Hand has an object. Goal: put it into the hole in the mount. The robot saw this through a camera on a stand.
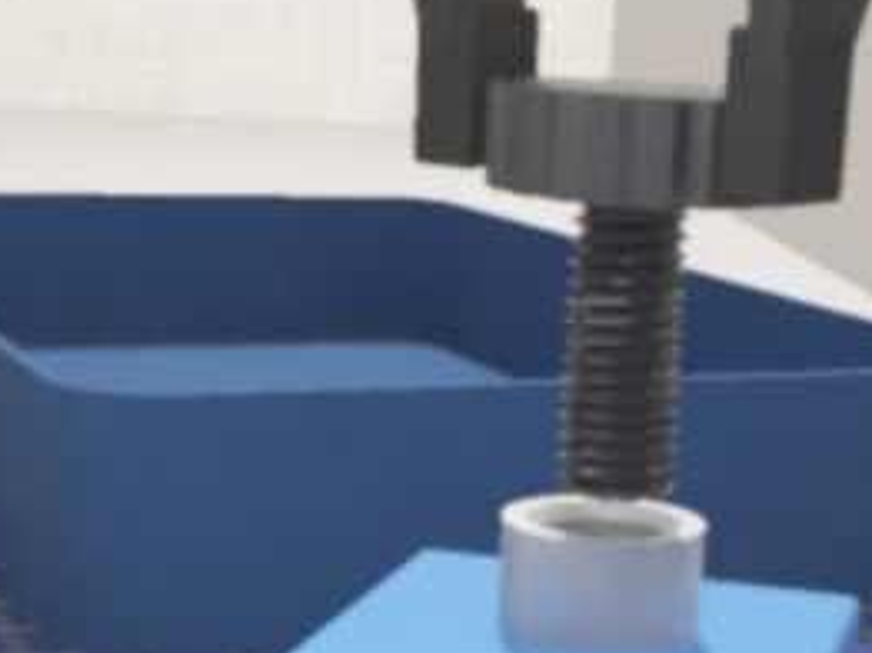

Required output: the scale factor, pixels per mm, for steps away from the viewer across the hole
2.3
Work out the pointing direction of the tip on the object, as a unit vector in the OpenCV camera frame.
[-0.06, 0.95, 0.31]
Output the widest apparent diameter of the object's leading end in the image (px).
114 px
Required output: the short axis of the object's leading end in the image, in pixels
24 px
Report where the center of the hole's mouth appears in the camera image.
[603, 519]
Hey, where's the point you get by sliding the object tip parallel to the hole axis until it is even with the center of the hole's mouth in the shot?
[613, 517]
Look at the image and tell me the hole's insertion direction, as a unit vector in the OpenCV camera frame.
[-0.06, 0.95, 0.31]
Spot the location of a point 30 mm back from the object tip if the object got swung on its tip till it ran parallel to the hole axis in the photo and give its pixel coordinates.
[633, 186]
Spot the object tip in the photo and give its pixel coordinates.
[614, 490]
